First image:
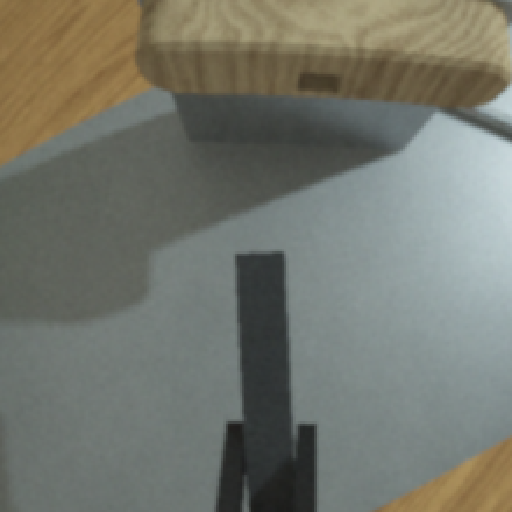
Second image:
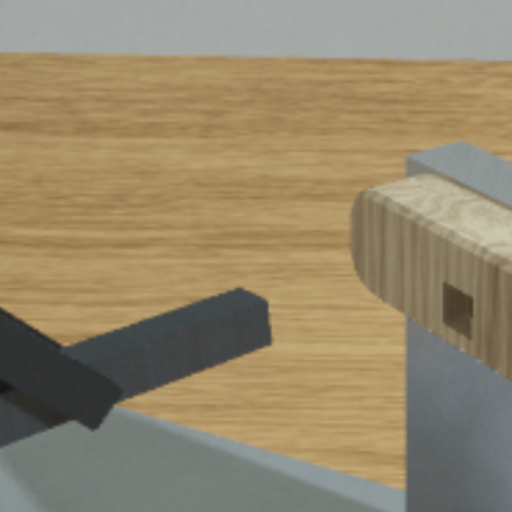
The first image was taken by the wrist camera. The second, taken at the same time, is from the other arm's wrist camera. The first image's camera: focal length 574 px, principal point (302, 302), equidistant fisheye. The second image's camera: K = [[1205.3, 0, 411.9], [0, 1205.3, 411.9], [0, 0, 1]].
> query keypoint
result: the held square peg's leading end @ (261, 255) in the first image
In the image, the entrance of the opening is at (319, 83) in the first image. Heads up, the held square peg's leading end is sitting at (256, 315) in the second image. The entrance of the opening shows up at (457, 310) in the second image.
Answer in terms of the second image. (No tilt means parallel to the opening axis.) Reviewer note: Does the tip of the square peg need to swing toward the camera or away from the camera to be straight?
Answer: The tip needs to swing 3° toward the camera.
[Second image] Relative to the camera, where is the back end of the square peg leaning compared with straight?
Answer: Toward the camera
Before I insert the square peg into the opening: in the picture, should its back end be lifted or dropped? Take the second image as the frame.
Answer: Lifted
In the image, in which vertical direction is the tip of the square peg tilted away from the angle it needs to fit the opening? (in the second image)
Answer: Up
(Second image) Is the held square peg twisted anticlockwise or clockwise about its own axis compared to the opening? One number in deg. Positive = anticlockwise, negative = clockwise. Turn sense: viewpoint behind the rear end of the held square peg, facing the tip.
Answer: 5
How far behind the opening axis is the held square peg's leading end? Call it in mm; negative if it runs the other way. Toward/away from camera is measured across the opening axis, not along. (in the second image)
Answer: 7.2
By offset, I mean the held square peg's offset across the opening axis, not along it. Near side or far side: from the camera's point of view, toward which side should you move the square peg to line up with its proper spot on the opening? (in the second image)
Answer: Near side
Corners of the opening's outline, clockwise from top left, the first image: (299, 72), (344, 75), (338, 92), (296, 90)
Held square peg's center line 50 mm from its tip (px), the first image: (272, 481)
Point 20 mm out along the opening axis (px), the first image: (318, 159)
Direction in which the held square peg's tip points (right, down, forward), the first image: [-0.05, -1.00, 0.03]
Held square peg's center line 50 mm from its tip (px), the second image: (36, 394)
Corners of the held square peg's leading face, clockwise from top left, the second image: (240, 286), (267, 299), (272, 344), (245, 330)
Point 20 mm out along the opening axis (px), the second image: (385, 335)
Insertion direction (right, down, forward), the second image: [0.80, -0.32, 0.51]
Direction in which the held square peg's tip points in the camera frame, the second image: [0.76, -0.34, 0.55]
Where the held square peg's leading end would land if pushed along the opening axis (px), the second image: (423, 262)
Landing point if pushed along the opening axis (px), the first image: (267, 68)
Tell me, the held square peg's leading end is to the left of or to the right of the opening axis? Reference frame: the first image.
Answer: Left
